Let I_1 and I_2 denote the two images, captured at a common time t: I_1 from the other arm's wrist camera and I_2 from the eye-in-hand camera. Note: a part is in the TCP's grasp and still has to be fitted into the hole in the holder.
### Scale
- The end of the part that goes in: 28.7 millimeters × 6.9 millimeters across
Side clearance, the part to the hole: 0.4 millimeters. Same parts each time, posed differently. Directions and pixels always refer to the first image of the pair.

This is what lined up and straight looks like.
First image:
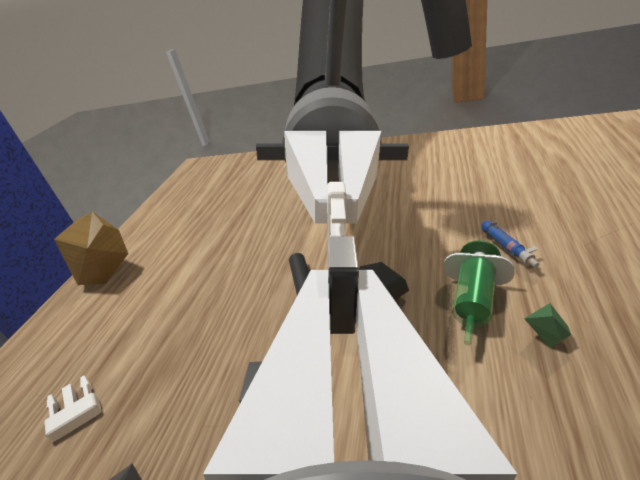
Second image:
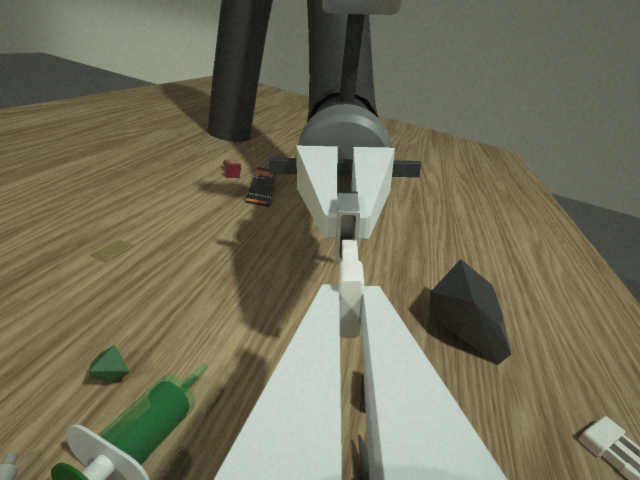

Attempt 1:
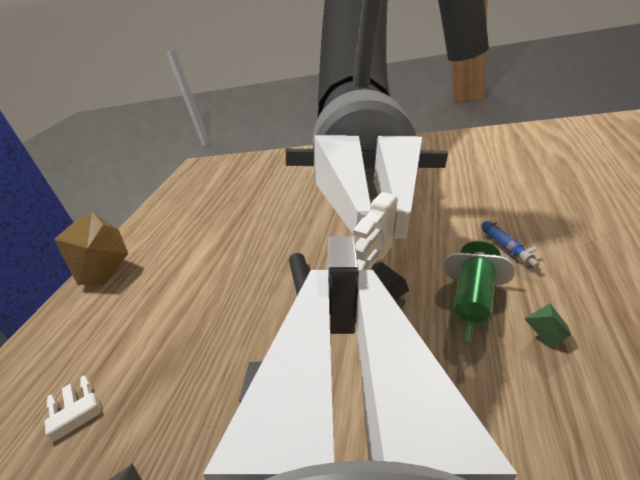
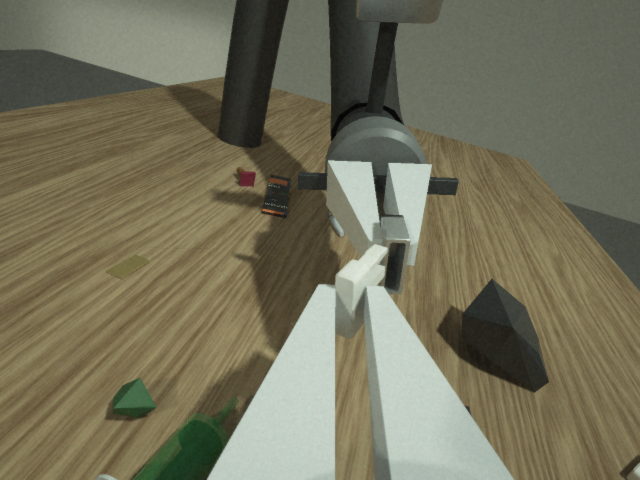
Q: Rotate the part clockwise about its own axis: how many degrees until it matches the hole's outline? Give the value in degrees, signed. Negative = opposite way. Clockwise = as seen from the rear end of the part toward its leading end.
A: 0.8

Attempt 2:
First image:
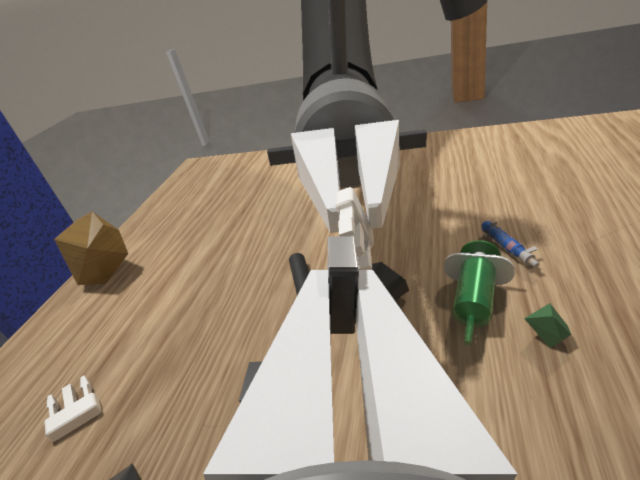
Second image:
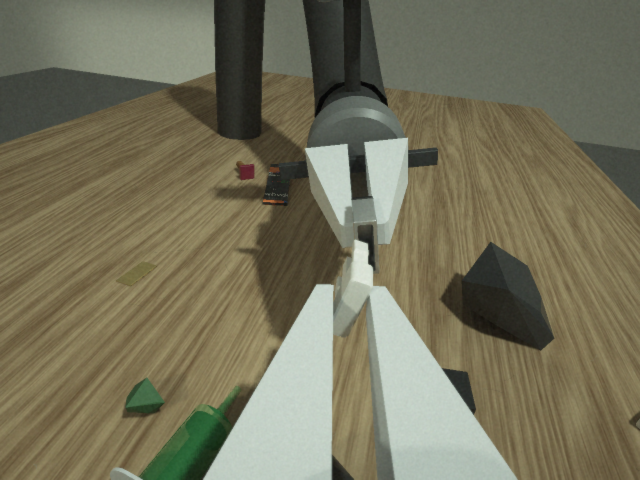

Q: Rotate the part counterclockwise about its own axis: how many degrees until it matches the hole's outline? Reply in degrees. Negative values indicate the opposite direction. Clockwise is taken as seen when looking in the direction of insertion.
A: 24.8

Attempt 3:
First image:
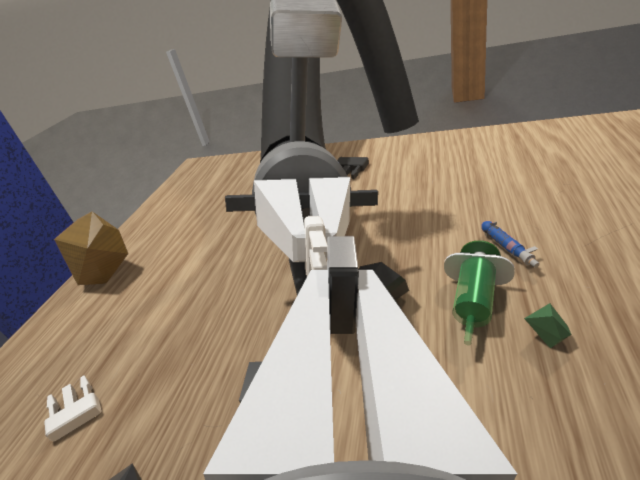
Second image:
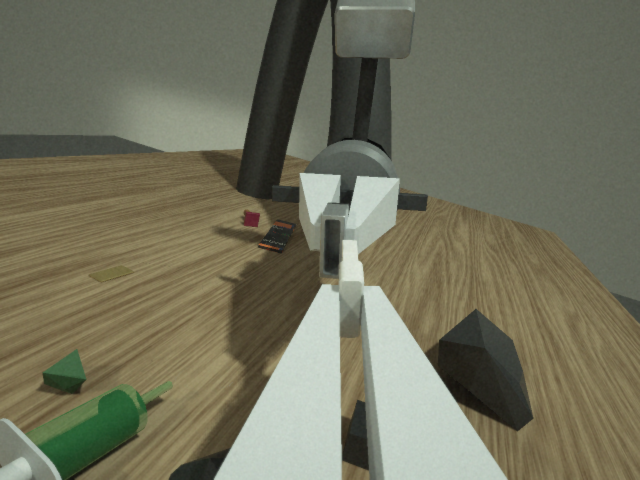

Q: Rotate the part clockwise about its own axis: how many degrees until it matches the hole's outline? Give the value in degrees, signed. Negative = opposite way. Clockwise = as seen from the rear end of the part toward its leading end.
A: 0.0

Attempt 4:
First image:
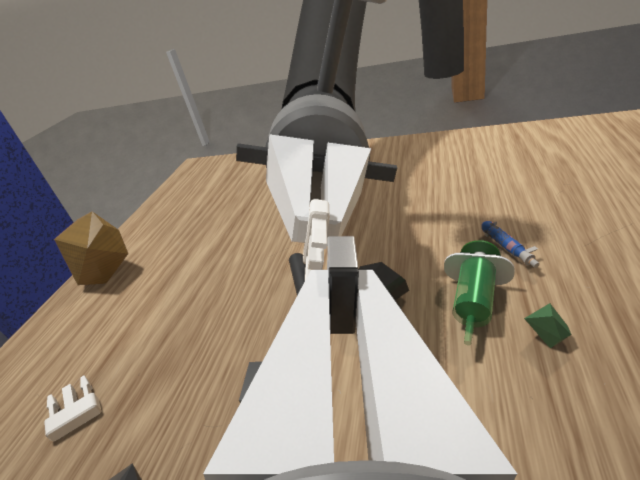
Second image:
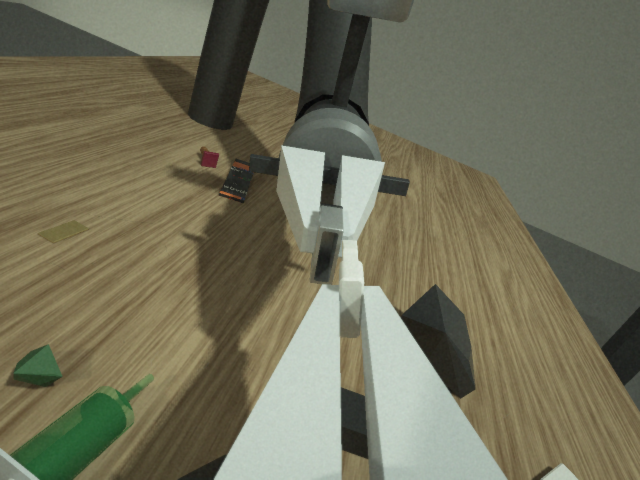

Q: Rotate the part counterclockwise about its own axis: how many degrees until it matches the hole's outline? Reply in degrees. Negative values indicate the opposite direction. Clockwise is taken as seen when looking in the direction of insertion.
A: -8.2

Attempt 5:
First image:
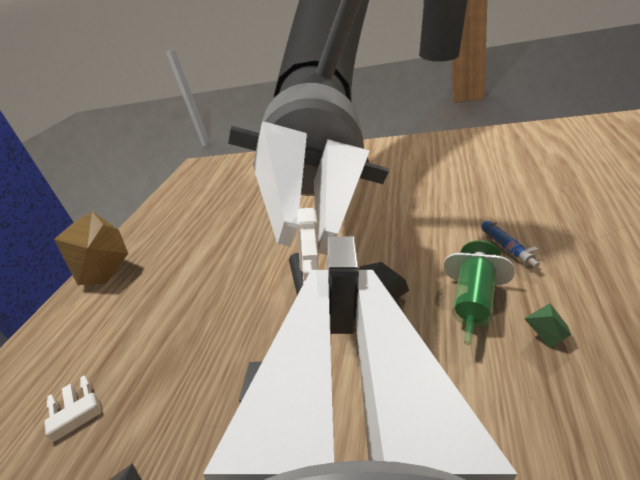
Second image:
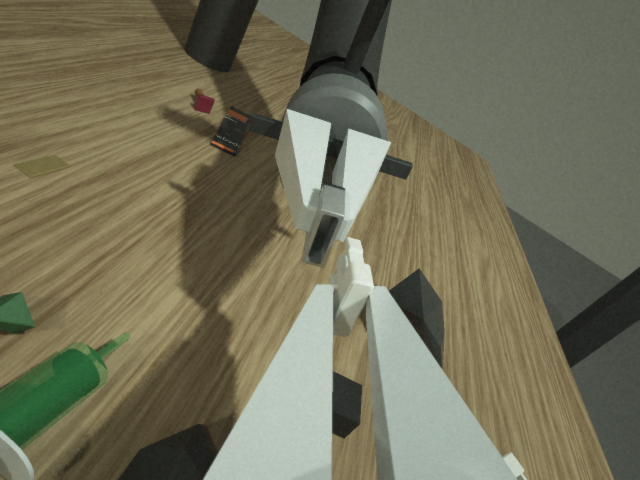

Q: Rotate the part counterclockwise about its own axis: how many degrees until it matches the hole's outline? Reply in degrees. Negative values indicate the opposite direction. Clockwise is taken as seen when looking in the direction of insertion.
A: 0.9
